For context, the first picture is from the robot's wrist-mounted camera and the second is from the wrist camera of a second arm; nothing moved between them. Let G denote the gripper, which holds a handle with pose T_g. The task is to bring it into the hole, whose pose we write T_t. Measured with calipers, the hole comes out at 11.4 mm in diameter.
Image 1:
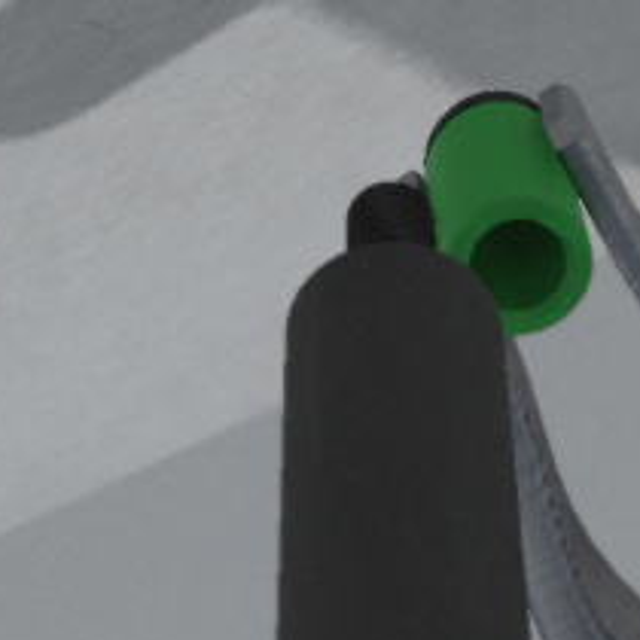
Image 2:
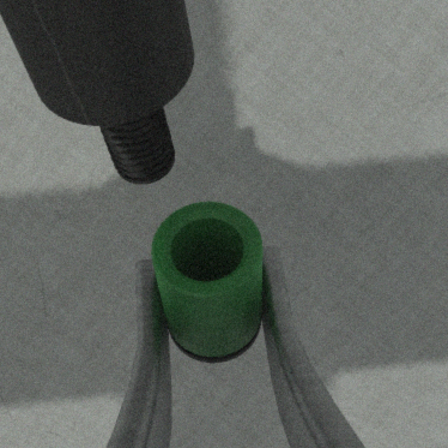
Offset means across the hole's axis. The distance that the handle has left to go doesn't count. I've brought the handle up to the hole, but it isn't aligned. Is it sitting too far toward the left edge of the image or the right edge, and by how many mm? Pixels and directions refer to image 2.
The left edge, 7.3 mm

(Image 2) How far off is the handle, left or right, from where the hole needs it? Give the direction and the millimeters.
7.3 mm left

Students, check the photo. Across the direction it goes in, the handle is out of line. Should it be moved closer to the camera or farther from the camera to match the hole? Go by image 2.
Closer

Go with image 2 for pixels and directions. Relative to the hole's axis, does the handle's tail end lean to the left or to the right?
Left
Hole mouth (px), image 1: (518, 270)
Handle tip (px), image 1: (390, 221)
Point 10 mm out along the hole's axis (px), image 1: (529, 318)
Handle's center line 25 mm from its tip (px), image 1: (395, 358)
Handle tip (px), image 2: (145, 160)
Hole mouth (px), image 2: (206, 245)
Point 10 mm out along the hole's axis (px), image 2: (202, 209)
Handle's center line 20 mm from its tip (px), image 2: (117, 72)
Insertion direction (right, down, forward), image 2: [0.01, 0.55, 0.84]
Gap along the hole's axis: 0.38 cm
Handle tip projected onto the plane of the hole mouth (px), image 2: (148, 175)
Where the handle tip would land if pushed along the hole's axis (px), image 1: (388, 203)
